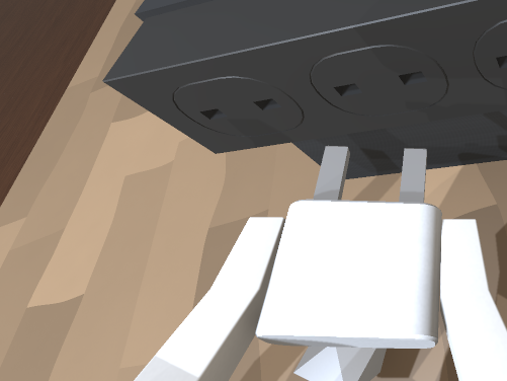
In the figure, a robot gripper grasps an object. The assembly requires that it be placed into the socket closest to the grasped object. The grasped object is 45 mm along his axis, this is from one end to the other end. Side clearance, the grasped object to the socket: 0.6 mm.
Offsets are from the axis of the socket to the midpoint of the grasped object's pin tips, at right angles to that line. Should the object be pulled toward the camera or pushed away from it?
pulled

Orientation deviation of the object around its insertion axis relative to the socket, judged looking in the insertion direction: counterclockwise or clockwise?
clockwise

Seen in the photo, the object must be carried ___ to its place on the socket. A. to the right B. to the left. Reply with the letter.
B

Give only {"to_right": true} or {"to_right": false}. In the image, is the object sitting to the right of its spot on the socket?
{"to_right": true}
